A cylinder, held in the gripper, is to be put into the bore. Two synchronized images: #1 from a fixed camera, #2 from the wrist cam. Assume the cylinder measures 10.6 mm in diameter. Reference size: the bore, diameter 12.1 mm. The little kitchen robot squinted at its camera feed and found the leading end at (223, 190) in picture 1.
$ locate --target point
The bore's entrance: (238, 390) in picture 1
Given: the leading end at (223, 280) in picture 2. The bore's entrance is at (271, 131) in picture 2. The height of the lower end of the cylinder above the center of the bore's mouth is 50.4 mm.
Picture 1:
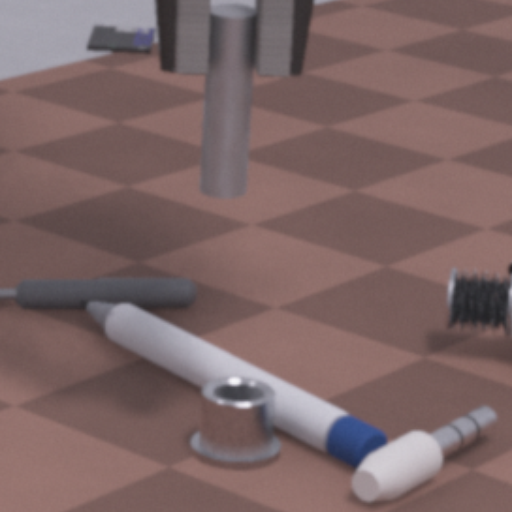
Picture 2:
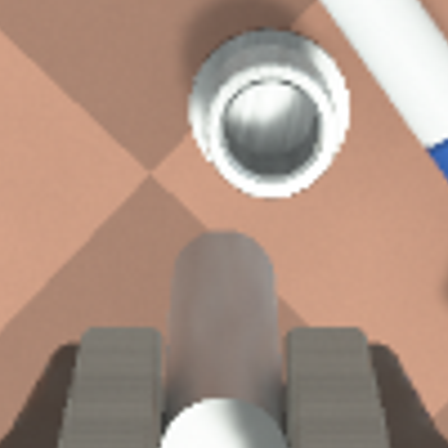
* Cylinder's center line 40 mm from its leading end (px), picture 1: (232, 19)
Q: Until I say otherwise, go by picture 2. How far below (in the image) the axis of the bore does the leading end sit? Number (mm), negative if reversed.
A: 4.0
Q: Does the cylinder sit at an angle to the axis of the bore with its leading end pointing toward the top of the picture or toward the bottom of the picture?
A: Up
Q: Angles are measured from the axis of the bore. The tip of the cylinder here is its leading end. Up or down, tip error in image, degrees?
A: Up 3°
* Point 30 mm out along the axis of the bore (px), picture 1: (244, 269)
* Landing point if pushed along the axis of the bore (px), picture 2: (223, 163)
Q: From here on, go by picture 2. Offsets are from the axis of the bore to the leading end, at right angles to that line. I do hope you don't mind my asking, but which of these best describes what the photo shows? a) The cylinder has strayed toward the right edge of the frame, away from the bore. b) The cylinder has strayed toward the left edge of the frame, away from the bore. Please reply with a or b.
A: b
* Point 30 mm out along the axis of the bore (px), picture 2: (278, 191)
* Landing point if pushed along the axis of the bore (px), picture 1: (213, 396)
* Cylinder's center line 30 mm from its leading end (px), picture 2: (223, 401)
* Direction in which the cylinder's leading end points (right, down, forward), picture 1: [-0.05, 0.91, 0.42]
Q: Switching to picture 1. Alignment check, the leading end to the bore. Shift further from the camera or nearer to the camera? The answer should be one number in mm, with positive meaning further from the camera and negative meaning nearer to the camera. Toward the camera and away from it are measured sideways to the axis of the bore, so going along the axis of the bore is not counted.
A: 4.5
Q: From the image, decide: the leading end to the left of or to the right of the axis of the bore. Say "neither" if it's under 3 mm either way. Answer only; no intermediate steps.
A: Left
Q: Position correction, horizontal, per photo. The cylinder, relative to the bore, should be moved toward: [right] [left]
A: Right
